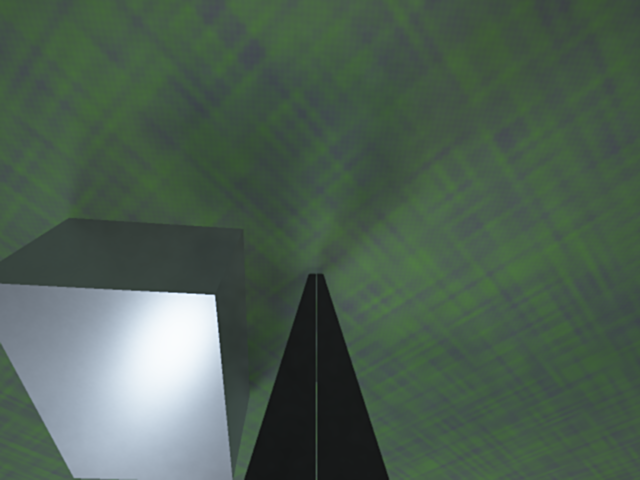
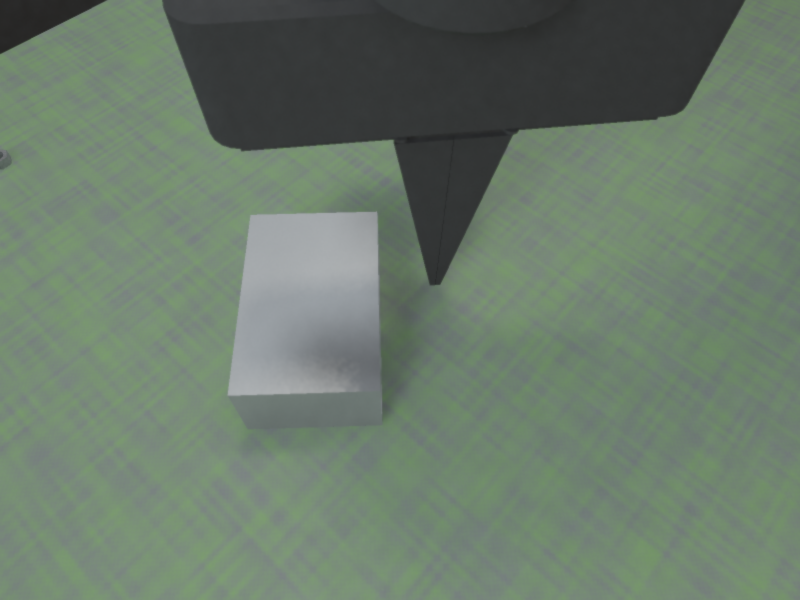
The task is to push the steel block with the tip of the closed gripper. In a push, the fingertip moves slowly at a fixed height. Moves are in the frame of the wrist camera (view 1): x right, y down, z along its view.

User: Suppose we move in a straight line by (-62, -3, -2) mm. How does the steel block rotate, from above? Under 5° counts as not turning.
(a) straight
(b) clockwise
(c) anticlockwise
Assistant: c

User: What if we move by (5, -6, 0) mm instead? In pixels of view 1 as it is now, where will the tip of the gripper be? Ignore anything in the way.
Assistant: (332, 264)

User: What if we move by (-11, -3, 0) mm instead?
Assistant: (283, 273)
